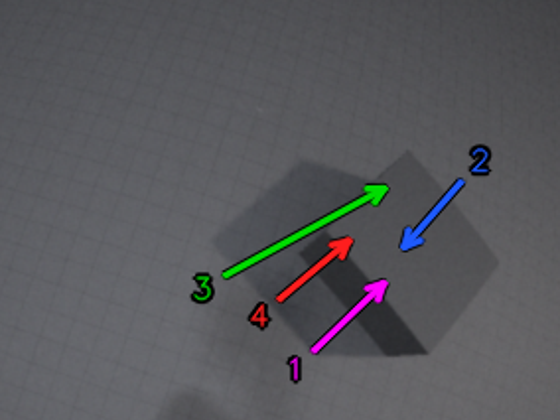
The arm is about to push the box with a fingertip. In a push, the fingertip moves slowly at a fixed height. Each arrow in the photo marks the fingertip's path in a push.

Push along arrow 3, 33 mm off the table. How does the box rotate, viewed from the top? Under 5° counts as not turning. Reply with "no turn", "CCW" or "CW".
CW
